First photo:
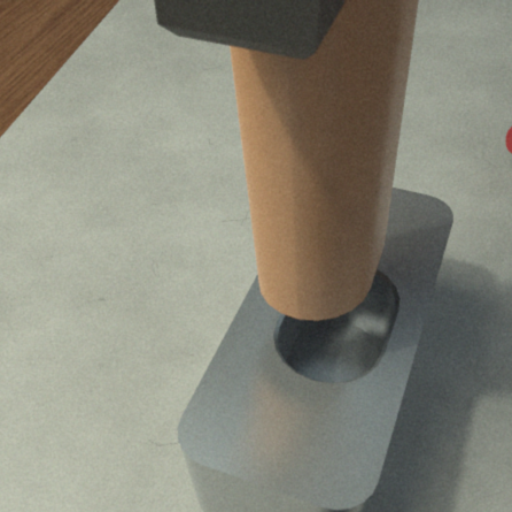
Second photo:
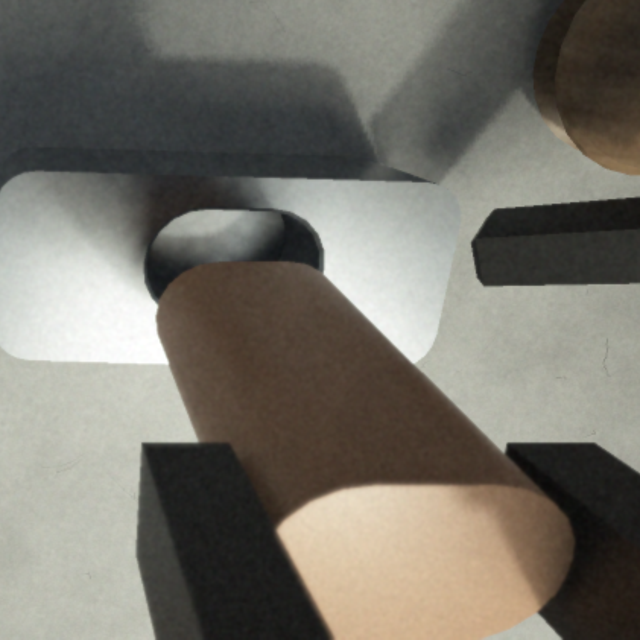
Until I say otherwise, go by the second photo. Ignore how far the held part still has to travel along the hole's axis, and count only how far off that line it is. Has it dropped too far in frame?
Yes
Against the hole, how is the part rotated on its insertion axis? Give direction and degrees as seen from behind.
Anticlockwise 2°
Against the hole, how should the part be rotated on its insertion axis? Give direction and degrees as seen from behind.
Clockwise 2°
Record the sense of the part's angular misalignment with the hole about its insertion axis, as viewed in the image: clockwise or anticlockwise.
anticlockwise
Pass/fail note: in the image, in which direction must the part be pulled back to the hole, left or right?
Right
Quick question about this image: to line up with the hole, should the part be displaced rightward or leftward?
It should be displaced rightward.
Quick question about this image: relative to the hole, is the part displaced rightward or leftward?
It's displaced leftward.
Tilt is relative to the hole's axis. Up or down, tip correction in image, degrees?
Down 4°
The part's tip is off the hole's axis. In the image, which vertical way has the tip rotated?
Up
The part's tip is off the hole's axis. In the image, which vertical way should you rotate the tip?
Down
